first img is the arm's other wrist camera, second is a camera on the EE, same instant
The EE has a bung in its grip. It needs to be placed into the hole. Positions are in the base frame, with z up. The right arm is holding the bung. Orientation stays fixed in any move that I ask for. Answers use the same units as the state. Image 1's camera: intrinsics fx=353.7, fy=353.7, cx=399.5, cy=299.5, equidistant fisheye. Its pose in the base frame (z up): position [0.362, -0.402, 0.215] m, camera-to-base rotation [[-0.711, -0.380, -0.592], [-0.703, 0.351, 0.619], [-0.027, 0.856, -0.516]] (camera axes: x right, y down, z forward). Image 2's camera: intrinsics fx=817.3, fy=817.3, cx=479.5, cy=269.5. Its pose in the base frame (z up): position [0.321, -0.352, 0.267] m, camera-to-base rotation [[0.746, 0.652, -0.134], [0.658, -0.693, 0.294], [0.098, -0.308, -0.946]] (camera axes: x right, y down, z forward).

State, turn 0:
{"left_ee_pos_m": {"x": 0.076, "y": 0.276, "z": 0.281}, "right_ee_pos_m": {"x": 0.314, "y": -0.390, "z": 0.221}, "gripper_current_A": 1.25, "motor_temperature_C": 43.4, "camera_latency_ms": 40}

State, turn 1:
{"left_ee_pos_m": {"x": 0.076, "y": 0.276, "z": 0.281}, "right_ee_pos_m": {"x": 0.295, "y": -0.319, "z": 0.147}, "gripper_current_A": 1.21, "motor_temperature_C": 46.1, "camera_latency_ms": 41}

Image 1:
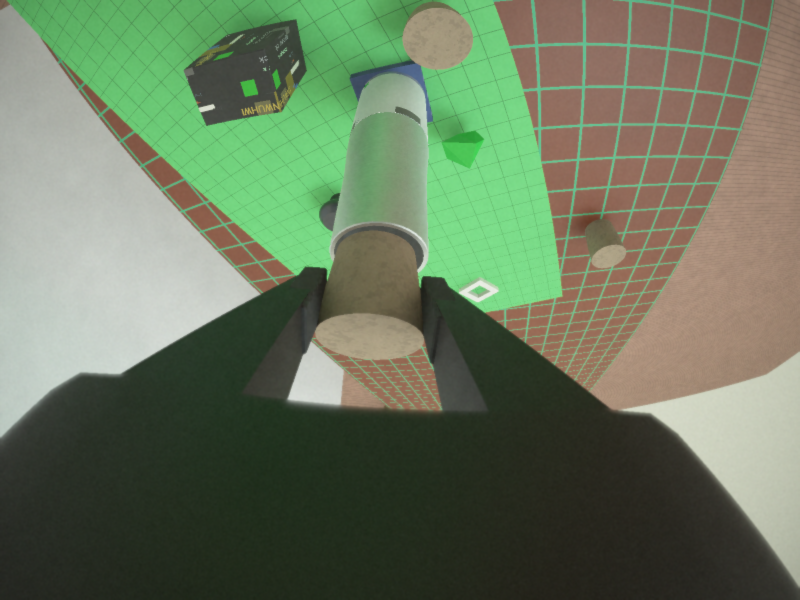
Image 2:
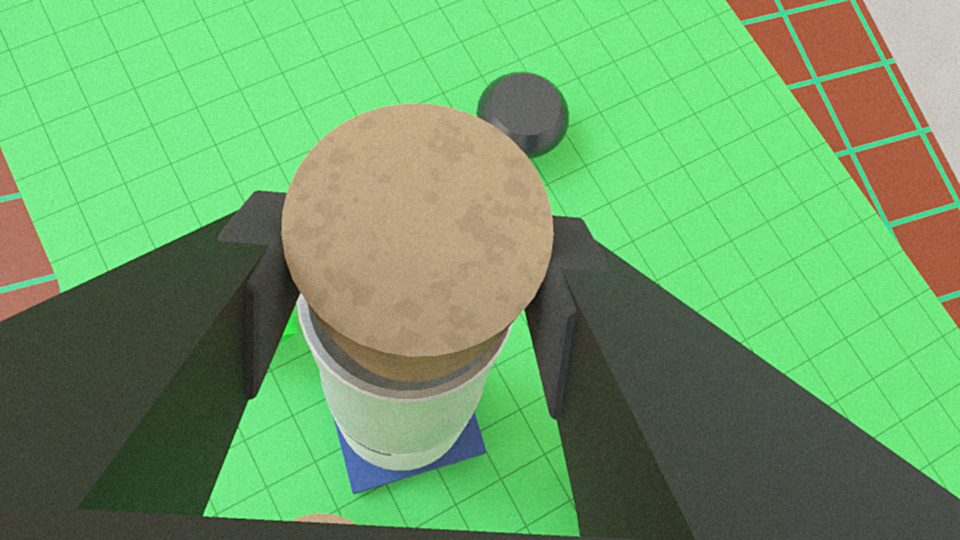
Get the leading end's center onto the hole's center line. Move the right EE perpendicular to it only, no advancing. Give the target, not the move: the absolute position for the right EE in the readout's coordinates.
{"x": 0.294, "y": -0.319, "z": 0.147}

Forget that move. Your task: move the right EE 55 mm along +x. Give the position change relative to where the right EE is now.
{"x": 0.055, "y": 0.000, "z": 0.000}

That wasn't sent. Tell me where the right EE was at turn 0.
{"x": 0.314, "y": -0.390, "z": 0.221}

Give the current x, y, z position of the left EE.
{"x": 0.076, "y": 0.276, "z": 0.281}

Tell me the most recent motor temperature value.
46.1 C
